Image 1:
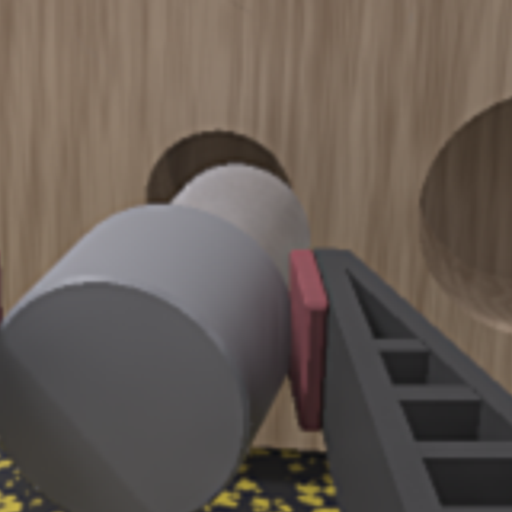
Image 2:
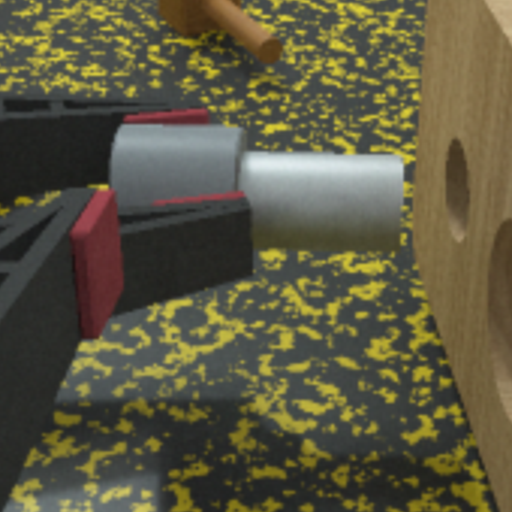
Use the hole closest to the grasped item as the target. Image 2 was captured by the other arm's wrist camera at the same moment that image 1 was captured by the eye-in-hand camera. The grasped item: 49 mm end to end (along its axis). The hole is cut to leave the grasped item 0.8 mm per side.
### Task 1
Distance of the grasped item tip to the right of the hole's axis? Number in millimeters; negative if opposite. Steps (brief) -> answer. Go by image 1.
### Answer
Leading end at [239, 233], hole at [218, 202]
Gap along the axis ≈ 10.9 mm
Pushed straight in, it lands at [247, 205]
Its miss has a component of 28.9 px to the right
Scale that way ≈ 7.97 px/mm
Offset = 28.9 / 7.97 = 3.6 mm
=> 3.6
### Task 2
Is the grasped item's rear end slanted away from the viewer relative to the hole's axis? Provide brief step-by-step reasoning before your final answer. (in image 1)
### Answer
Leading end at [239, 233]
30 mm back along its center line: [169, 330]
If it were straight, that would be at [213, 329]
The difference has a component of 14.9 px away from the viewer
At about 9.09 px/mm, that's 14.9 / 9.09 = 1.6 mm
Its rear end leans asin(1.6 / 30) = 3° that way, so its leading end points toward the viewer
=> Yes
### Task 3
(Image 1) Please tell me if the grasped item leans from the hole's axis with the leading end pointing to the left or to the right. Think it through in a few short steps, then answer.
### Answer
Leading end at [239, 233]
30 mm back along its center line: [169, 330]
If it were straight, that would be at [213, 329]
The difference has a component of 41.6 px to the left
At about 9.91 px/mm, that's 41.6 / 9.91 = 4.2 mm
Its rear end leans asin(4.2 / 30) = 8° that way, so its leading end points to the right
=> Right
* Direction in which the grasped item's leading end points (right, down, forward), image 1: [0.29, -0.39, 0.87]
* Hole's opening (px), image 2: [456, 189]
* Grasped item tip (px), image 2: [400, 204]
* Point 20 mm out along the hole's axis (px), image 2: [346, 194]
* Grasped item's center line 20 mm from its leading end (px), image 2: [286, 201]
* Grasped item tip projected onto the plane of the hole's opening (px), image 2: [461, 201]
